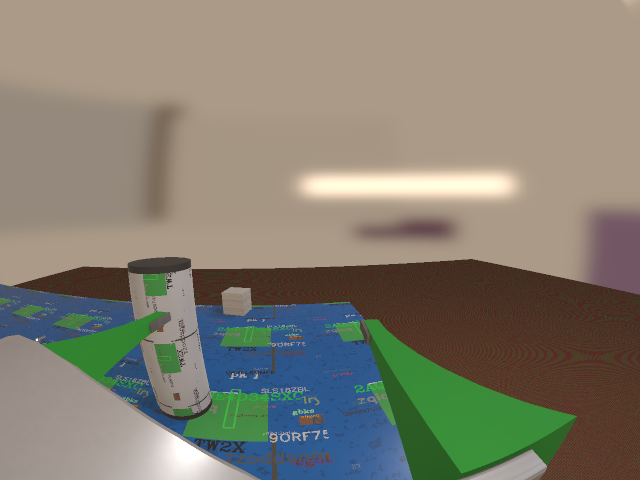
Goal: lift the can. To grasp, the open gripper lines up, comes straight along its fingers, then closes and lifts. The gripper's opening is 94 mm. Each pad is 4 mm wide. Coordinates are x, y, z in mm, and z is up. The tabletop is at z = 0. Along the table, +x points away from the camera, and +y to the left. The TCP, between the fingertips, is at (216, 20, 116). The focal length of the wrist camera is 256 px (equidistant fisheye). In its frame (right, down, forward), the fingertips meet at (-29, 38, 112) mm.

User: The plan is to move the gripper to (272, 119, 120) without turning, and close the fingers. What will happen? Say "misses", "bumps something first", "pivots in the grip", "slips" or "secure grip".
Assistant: secure grip

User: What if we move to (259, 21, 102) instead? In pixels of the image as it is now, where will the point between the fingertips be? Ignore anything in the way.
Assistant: (272, 318)

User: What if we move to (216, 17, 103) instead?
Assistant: (265, 348)
